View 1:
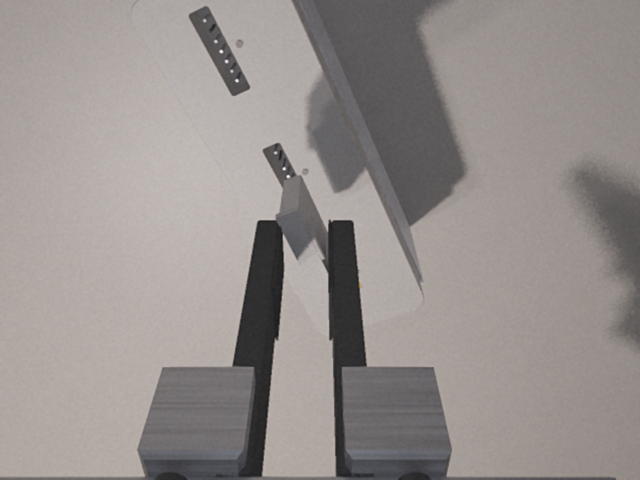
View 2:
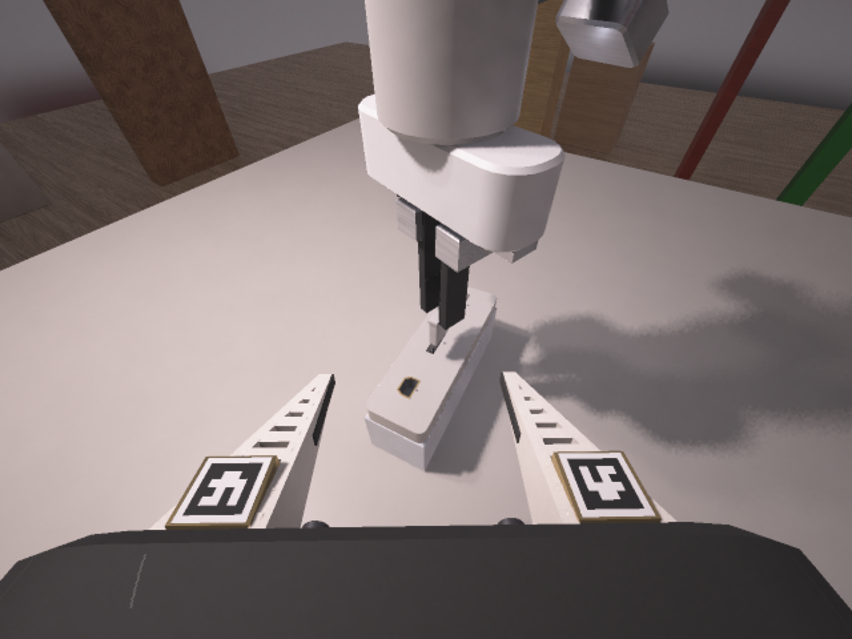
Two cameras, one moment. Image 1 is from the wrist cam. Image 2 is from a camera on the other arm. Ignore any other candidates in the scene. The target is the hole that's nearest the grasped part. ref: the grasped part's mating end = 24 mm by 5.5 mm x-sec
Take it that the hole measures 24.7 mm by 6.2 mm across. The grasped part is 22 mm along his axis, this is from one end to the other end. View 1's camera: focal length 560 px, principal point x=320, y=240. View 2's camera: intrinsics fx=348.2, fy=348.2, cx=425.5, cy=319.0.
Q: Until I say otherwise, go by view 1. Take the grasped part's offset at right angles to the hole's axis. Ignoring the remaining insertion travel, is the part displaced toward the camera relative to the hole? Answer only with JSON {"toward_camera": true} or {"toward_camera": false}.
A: {"toward_camera": false}
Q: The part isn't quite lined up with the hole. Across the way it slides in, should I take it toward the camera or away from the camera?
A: toward
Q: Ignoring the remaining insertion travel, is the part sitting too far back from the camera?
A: Yes.
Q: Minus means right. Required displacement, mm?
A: 7 mm
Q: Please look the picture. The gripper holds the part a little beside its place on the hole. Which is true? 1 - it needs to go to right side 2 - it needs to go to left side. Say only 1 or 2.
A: 2
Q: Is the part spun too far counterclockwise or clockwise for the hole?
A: Clockwise
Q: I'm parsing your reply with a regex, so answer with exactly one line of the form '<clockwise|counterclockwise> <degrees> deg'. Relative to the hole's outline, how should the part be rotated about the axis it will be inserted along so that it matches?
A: counterclockwise 2 deg
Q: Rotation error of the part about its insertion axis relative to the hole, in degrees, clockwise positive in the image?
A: +2
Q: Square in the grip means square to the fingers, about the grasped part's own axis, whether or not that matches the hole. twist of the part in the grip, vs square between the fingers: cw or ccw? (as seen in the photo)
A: ccw
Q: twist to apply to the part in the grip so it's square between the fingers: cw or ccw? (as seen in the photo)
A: cw
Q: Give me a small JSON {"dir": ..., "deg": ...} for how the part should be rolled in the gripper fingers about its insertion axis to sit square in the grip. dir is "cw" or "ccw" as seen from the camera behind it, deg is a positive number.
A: {"dir": "cw", "deg": 22}
